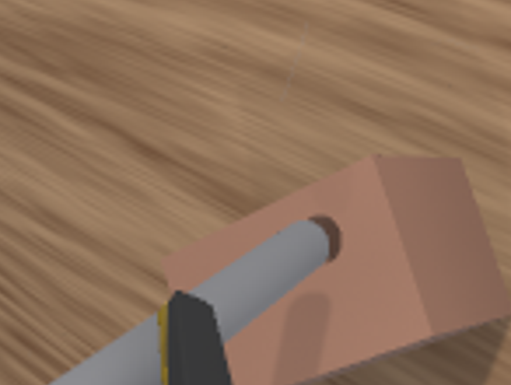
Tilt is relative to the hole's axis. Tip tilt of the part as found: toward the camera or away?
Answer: As found, the tip is tilted 13° away from the camera.

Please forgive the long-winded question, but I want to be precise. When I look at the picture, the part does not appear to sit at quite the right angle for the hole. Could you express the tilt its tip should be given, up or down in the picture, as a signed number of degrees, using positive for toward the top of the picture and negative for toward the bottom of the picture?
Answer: -13°

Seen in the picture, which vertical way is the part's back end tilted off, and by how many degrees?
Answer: Down, 13°

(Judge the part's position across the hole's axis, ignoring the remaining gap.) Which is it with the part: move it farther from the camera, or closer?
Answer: Move it farther from the camera, 3.1 mm.

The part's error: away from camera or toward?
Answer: Toward the camera.
